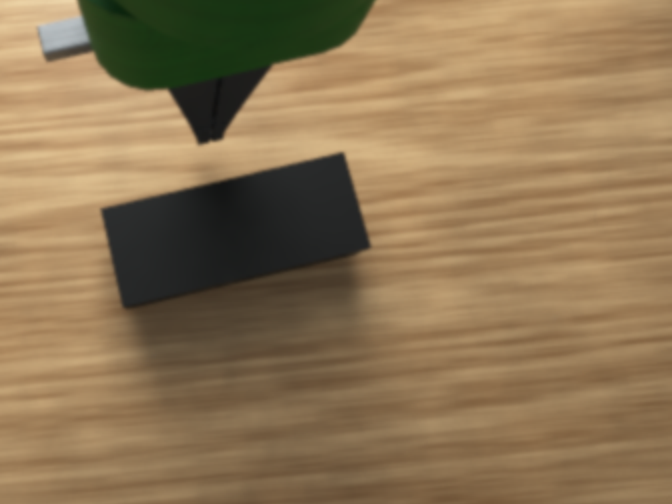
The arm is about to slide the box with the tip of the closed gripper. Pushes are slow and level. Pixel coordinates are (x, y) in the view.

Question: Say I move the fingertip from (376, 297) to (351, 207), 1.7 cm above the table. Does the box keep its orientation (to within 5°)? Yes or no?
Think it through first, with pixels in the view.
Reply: In the view, it goes mostly up.
The center of mass is at (232, 233).
The push's line passes right of the center of mass.
Pushing up, right of the center of mass, turns it counterclockwise.
Answer: No
